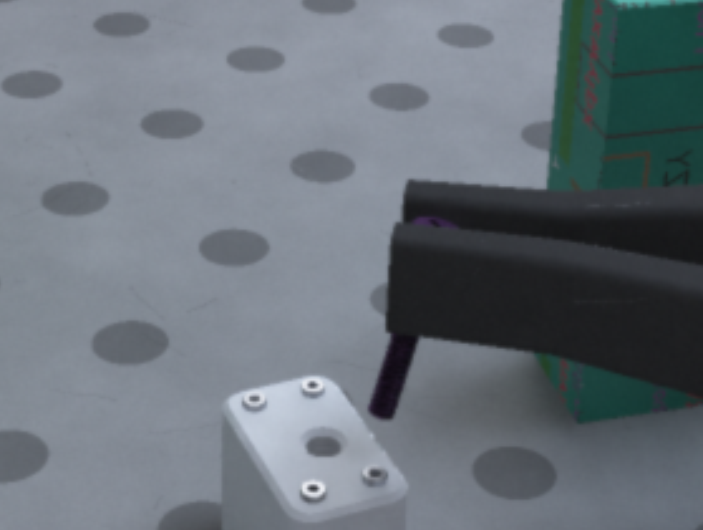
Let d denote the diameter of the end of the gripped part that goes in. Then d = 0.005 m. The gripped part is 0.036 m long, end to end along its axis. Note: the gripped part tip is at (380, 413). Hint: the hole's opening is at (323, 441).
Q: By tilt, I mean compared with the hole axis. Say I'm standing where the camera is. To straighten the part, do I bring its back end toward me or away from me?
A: Toward
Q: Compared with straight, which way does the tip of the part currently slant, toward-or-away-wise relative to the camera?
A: Toward the camera
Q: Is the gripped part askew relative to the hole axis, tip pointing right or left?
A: left
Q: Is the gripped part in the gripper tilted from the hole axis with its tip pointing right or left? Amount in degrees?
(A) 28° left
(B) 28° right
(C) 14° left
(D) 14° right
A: C
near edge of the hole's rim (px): (322, 453)
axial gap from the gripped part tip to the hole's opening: 7.5 mm
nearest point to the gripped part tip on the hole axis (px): (324, 406)
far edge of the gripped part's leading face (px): (380, 406)
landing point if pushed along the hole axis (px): (378, 449)
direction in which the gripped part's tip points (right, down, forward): [-0.27, 0.92, 0.28]
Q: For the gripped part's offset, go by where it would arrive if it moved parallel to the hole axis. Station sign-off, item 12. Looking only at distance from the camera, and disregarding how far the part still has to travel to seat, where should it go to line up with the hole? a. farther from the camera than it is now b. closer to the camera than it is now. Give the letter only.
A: a
